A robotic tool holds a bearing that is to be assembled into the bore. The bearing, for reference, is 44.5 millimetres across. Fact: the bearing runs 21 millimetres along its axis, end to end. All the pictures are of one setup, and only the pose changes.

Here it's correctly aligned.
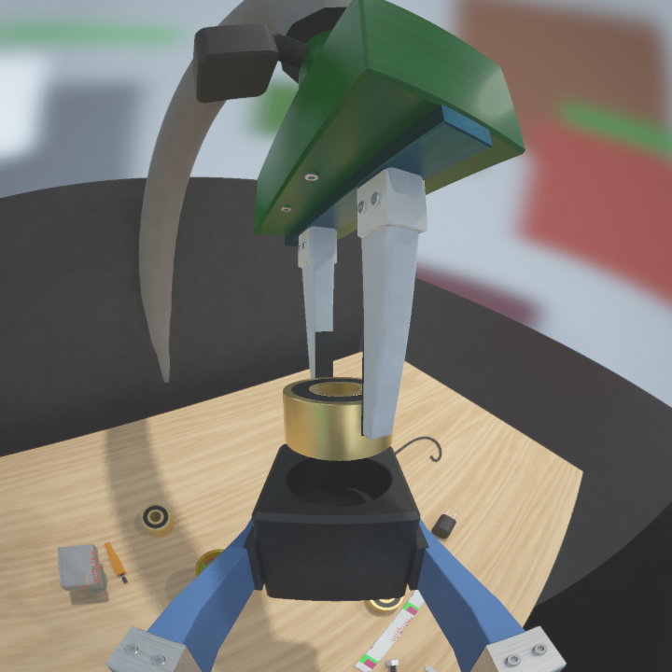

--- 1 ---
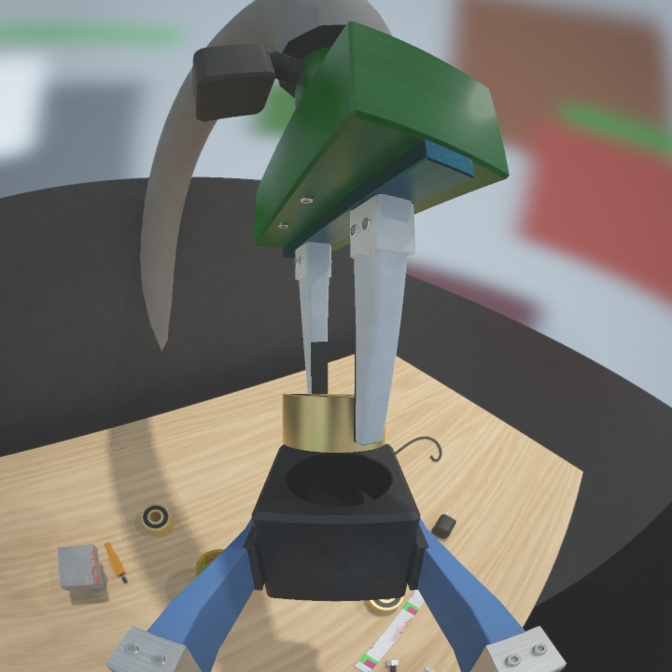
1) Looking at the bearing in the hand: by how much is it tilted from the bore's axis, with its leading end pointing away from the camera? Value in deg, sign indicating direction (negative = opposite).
-14

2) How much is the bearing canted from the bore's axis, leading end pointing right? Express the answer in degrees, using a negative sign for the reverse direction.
-1

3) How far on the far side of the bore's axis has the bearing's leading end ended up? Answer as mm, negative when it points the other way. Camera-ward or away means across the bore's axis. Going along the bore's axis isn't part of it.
+5.1

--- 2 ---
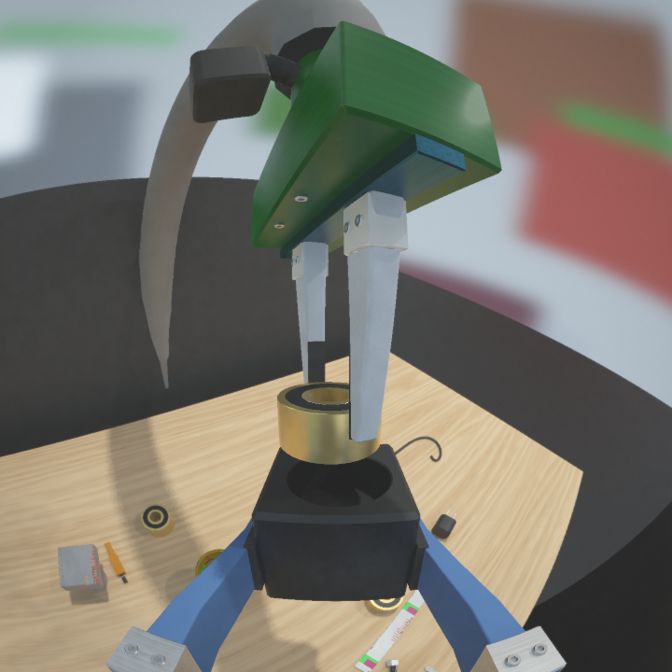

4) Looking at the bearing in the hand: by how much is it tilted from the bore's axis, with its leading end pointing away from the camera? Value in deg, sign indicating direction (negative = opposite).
+2

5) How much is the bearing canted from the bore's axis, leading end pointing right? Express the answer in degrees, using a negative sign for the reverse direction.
-1

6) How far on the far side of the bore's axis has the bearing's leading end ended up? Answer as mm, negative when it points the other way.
+7.7

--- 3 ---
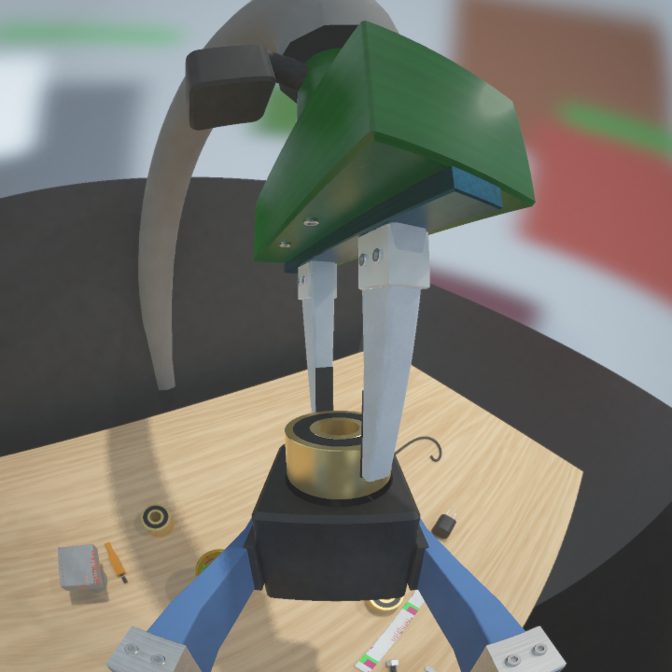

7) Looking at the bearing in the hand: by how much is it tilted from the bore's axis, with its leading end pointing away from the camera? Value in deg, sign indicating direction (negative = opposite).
0

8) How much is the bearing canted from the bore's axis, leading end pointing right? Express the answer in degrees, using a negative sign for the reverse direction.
0

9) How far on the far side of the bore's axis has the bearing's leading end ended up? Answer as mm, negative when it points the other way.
0.0

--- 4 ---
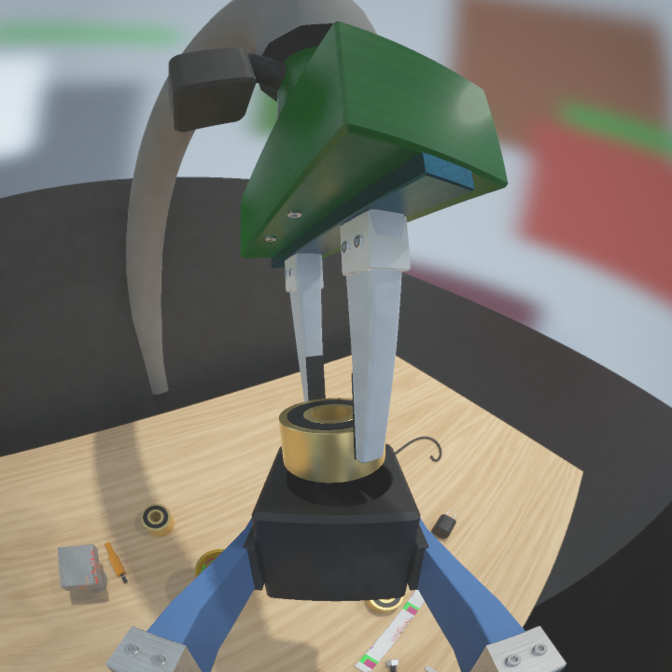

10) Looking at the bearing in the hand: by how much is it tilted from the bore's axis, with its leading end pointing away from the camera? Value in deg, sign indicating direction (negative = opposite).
+1

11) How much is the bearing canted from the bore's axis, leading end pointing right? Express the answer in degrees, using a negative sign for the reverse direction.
+3

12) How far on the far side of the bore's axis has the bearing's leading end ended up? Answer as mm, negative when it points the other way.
+4.7

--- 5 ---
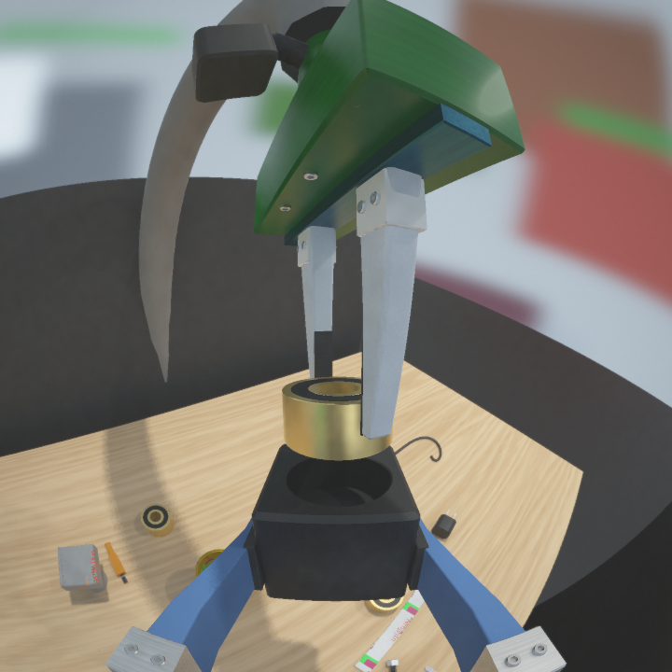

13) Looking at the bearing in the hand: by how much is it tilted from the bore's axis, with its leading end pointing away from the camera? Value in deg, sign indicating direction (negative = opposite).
0

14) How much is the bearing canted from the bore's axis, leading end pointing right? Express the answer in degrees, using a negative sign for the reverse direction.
0

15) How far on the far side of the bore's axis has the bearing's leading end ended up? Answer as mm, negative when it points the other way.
-0.1

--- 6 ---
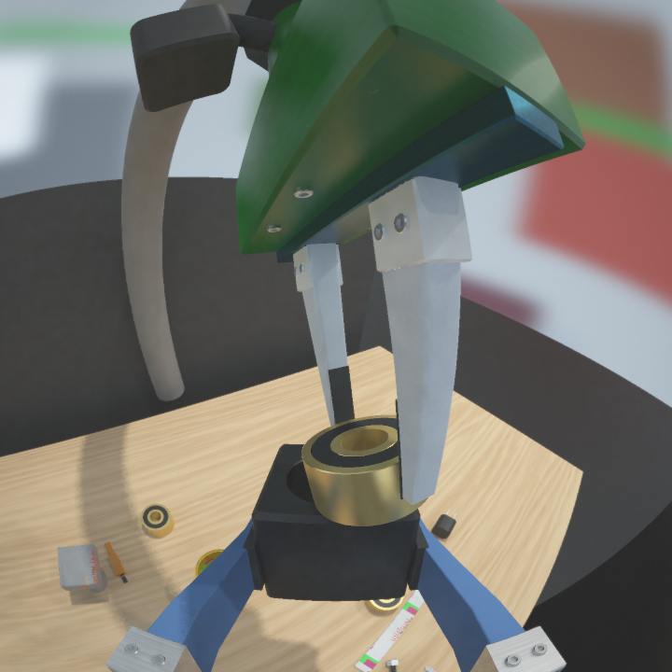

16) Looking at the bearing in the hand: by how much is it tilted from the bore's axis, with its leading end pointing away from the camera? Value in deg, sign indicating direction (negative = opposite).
+1

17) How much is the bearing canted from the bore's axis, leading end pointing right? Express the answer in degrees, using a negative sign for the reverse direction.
+11

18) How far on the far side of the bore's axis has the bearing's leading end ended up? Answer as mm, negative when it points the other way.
-18.5

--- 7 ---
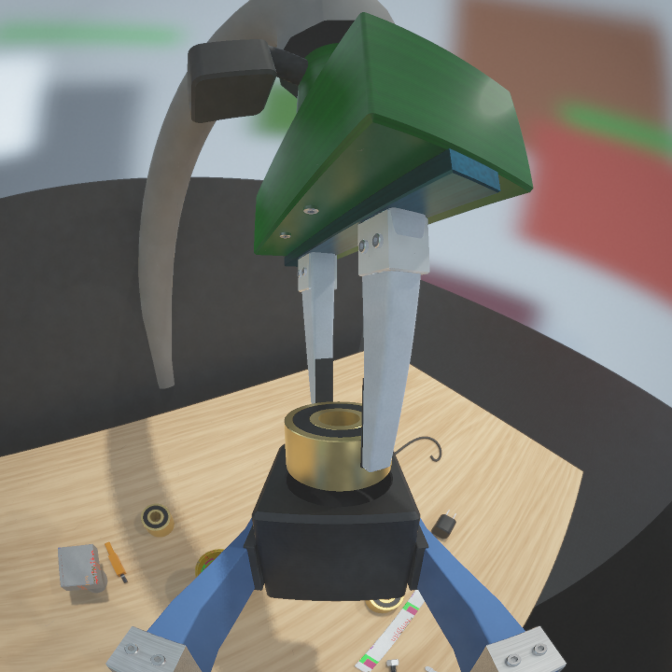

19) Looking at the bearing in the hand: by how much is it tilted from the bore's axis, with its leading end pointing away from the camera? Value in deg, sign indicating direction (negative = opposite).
+1

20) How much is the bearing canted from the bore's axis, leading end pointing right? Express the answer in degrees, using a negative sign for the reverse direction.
0

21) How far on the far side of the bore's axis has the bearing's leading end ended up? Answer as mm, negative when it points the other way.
+0.2
